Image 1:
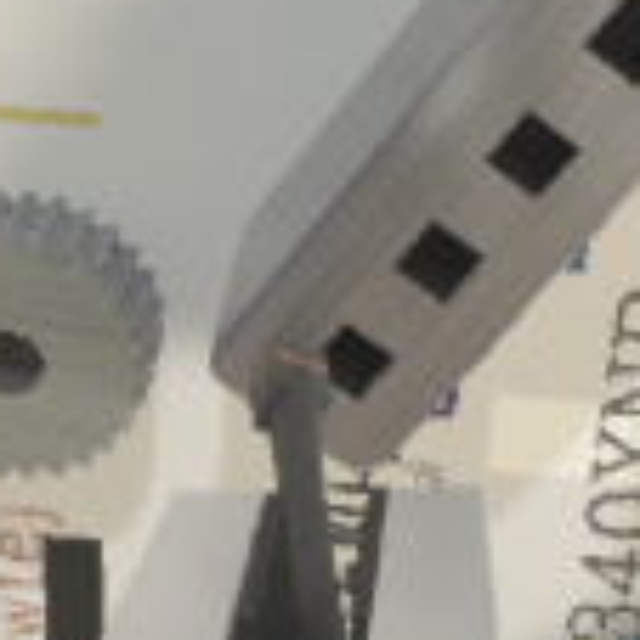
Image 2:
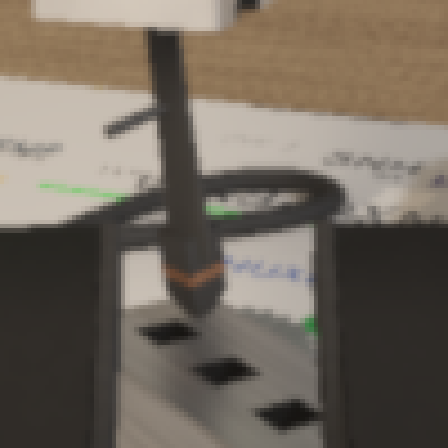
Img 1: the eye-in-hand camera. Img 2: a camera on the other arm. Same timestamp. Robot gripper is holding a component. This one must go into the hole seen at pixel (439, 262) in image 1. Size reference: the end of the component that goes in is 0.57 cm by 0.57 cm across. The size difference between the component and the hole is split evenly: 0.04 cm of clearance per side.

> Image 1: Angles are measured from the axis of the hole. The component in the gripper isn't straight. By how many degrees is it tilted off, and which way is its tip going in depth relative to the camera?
2°, tip toward the camera
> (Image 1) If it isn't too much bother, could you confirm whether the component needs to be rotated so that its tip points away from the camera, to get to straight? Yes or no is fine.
Yes
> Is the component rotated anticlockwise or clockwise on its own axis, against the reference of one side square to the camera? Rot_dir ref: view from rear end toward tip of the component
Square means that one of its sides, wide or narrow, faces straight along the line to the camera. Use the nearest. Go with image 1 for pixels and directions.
clockwise
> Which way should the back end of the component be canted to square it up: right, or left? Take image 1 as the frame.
It should be canted left.
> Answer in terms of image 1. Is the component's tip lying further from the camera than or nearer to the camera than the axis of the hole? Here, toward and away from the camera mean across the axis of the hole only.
further
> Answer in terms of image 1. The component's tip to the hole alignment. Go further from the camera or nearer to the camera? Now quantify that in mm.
11.0 mm nearer
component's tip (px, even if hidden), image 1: (284,350)
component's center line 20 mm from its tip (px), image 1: (298,460)
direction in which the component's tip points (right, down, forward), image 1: [-0.11, -0.51, 0.85]
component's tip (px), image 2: (199,312)
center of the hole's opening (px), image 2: (225,371)
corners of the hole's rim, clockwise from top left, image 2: (188,367), (234,356), (262,374), (215,387)
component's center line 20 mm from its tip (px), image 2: (181,173)
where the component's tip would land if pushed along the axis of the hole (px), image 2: (199,315)
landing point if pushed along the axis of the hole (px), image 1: (285,348)
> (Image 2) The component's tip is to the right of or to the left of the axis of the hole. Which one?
left
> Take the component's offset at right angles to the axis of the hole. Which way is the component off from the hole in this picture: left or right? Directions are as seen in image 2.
left
